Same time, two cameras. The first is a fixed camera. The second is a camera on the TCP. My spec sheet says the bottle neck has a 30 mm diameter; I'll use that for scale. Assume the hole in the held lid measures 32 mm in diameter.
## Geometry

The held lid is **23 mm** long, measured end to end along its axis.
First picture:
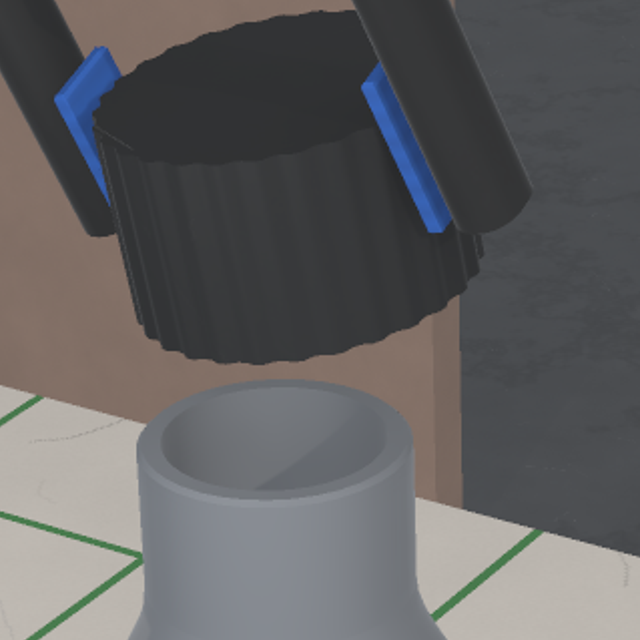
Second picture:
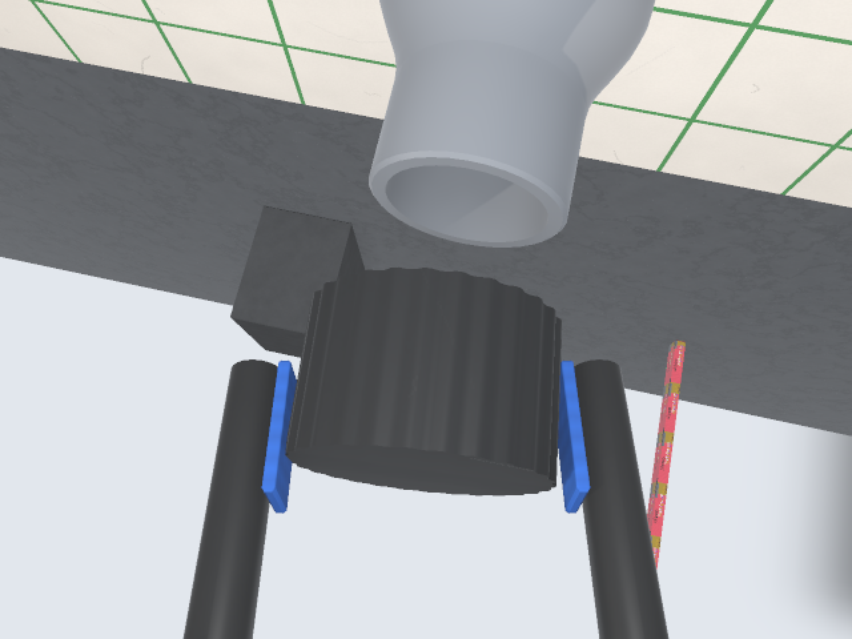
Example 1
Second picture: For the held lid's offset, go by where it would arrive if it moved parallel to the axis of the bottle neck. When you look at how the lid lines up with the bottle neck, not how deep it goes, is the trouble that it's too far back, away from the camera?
Yes

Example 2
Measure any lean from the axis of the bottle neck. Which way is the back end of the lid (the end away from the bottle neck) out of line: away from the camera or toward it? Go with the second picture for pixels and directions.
Toward it

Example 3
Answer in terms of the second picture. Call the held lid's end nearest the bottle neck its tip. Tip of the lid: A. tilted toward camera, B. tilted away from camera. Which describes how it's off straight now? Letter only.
B

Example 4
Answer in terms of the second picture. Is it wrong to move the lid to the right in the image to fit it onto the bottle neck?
No

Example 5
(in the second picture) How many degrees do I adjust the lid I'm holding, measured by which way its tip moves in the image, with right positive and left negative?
6.1°
